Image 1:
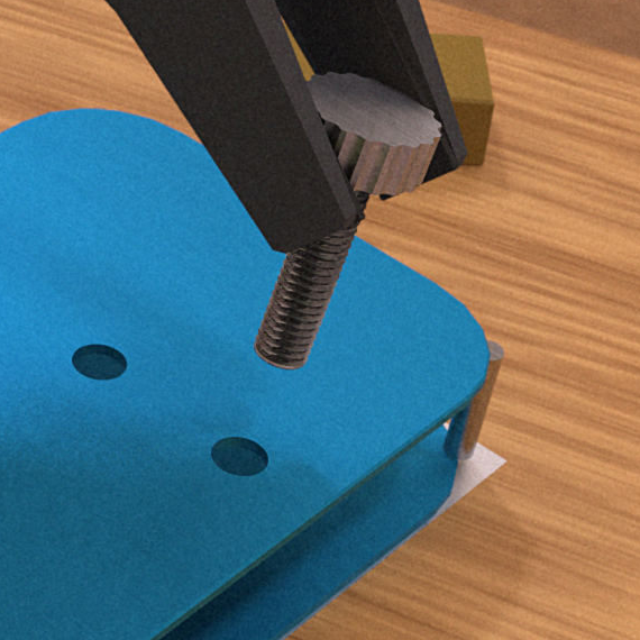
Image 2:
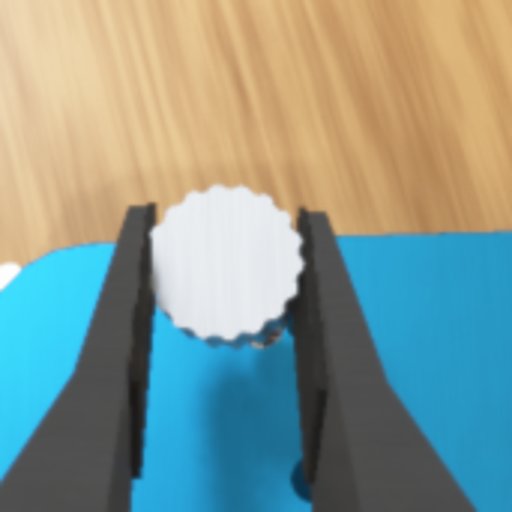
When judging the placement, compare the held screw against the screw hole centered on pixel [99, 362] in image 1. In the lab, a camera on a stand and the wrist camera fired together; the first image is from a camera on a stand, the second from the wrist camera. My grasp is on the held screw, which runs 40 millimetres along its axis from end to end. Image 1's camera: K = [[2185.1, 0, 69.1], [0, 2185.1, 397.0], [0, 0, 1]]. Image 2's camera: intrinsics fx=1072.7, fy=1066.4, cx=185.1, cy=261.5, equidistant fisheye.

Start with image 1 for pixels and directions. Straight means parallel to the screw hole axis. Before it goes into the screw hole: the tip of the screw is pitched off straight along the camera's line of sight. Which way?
Toward the lens

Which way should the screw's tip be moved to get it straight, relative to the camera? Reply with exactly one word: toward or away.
away

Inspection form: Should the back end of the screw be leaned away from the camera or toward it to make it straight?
The back end should be leaned 7° toward the camera.

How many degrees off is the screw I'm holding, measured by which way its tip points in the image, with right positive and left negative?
-7°

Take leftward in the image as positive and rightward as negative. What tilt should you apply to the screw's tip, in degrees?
-7°

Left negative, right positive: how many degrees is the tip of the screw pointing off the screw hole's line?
-7°

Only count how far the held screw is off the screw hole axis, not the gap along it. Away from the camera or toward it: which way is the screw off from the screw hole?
toward

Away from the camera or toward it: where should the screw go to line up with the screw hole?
Away from it

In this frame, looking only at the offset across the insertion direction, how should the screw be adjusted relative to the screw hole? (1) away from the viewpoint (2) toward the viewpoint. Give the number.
1

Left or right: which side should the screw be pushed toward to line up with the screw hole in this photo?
left

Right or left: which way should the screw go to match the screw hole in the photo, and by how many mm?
Left, 25 mm

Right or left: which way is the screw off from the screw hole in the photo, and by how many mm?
Right, 25 mm
